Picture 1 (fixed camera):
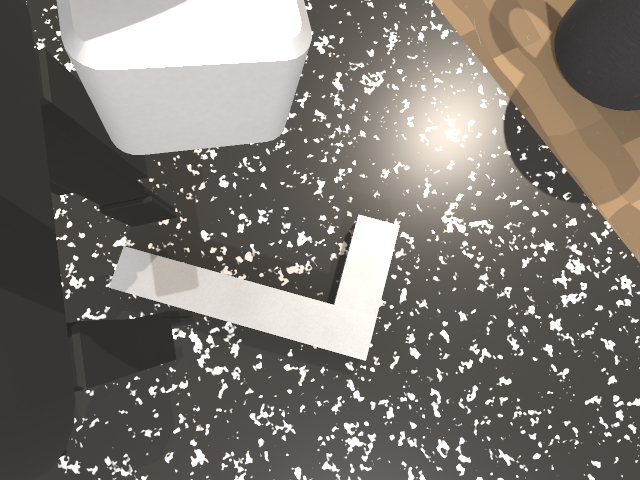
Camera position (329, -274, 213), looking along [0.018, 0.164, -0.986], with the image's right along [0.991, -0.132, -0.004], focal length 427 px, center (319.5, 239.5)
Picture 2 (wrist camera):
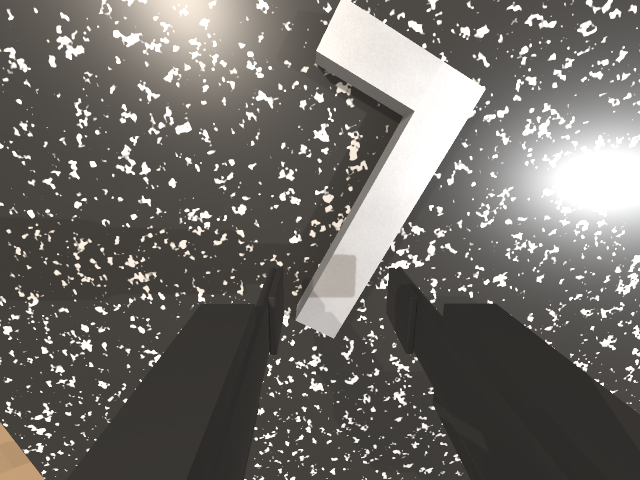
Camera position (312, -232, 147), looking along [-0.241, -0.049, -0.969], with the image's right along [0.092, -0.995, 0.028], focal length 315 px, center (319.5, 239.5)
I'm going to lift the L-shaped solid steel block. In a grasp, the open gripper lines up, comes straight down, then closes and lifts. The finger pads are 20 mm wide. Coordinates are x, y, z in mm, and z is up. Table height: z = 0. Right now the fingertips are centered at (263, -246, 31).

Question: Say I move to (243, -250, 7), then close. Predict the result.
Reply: It swings in the fingers, since they grip too far from its center of mass.

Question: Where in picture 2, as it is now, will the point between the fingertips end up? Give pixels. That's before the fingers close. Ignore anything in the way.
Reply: (334, 310)

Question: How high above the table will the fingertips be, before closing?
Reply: 7 mm

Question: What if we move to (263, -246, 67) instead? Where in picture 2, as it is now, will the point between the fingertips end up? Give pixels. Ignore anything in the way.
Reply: (345, 340)

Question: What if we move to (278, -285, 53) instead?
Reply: (463, 284)

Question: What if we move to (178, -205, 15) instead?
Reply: (234, 428)
